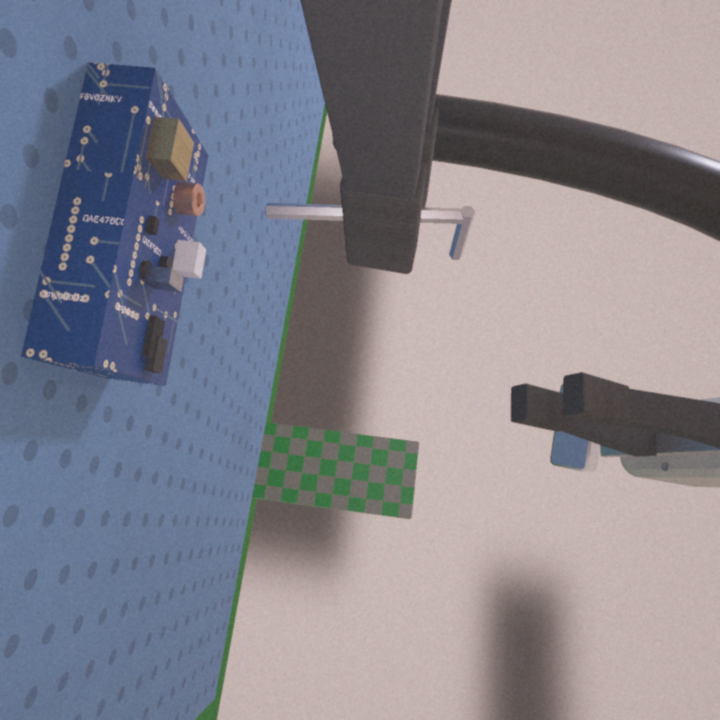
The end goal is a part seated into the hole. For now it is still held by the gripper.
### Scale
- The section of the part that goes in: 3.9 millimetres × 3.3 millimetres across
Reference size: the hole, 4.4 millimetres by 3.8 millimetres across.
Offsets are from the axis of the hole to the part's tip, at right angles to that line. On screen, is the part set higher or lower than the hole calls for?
lower
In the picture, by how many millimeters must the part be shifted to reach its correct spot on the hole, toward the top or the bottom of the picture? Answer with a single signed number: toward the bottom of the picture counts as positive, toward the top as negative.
-1.0 mm
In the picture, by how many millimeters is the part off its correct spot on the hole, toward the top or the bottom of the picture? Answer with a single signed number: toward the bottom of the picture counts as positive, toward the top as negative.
+1.0 mm
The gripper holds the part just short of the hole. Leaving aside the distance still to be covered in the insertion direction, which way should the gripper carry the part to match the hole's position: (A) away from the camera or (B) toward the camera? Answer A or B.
A
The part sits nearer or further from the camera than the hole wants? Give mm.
Nearer, 10.1 mm.
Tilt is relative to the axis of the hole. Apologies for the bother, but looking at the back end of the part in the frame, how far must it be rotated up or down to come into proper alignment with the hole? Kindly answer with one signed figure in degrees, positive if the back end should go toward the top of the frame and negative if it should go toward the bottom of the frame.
-4°
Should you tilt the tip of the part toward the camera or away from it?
away
